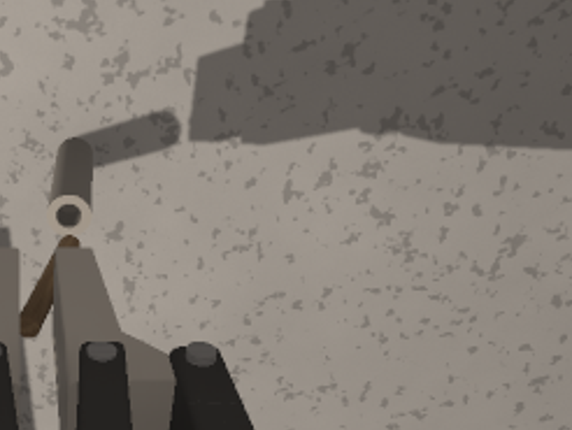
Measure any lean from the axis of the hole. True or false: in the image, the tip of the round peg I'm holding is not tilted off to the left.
True
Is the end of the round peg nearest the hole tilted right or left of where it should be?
right
